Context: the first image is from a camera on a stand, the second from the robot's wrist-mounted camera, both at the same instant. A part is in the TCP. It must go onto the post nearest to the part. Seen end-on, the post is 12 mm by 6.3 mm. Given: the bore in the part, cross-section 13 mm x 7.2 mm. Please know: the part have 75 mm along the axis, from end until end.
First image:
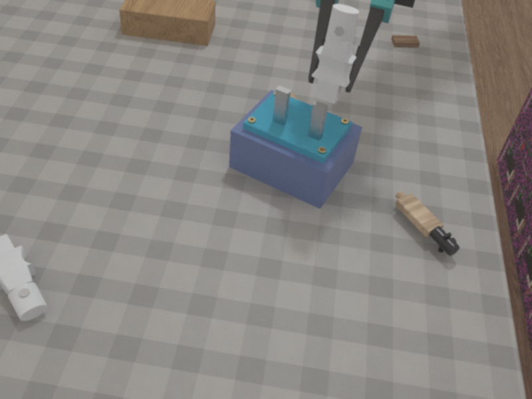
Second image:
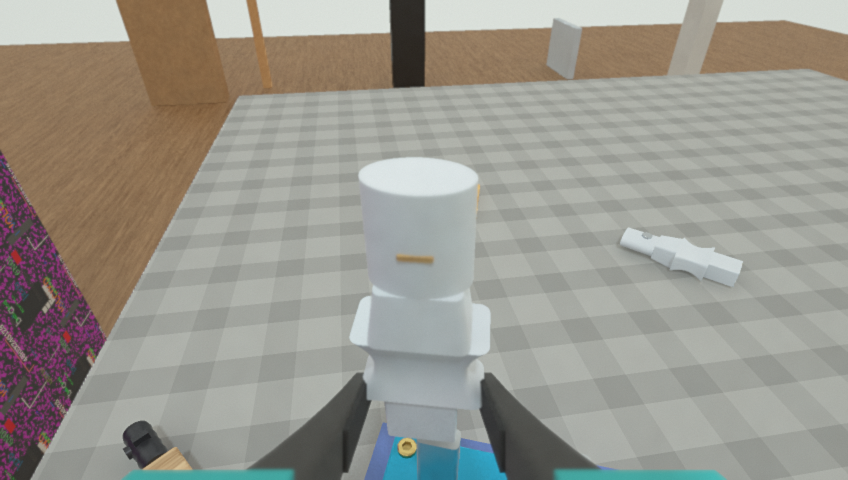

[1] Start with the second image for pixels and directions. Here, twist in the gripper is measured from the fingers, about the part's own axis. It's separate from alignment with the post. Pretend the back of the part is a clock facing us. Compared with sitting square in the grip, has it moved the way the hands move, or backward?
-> It has moved the way the hands move, 7°.

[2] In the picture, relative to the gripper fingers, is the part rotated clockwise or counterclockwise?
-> It's rotated clockwise.

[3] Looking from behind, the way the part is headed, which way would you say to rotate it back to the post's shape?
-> Clockwise.

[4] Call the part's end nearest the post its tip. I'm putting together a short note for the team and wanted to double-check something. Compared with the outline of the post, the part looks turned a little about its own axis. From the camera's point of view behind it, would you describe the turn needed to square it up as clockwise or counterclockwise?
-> Clockwise

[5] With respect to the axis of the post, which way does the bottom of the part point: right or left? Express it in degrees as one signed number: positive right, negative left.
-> 1

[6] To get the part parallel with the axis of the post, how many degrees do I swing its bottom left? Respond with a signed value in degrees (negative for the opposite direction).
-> 1

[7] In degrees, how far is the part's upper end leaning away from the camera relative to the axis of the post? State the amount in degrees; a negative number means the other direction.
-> -4

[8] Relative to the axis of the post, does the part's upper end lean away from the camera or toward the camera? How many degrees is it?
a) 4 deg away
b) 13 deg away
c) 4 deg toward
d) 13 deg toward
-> c

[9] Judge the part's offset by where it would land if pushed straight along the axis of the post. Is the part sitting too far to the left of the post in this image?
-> Yes

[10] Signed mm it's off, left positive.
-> 4.1 mm

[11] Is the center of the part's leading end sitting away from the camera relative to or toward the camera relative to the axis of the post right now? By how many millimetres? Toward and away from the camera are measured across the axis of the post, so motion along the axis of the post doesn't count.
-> Toward, 0.2 mm

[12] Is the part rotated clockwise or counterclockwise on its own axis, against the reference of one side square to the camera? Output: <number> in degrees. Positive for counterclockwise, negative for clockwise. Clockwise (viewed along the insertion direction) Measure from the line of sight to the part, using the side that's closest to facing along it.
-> -8

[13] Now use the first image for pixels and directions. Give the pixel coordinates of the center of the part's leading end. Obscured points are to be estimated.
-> [327, 97]

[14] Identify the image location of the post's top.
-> [320, 104]

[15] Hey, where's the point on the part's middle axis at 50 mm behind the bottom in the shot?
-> [339, 40]

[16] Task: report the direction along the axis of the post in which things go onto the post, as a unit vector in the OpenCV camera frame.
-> [-0.08, 0.69, 0.72]

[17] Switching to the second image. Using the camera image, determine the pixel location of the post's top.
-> [438, 435]

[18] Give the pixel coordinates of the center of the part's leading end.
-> [424, 418]

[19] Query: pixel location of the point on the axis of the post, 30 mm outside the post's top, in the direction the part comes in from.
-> [441, 364]

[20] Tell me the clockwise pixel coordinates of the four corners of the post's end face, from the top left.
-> [420, 421], [462, 430], [458, 450], [415, 441]

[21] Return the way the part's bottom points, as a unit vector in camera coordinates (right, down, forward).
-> [0.01, 0.77, 0.63]

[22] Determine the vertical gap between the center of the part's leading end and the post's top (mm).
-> 8.3 mm

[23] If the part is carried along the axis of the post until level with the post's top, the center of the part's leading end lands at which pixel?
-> [424, 436]

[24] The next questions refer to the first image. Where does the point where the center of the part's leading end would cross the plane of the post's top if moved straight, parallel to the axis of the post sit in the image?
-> [325, 105]

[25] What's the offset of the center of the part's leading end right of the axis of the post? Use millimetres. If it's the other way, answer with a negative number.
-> 4.1

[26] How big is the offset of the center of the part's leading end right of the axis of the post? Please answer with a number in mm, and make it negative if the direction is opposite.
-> 4.1
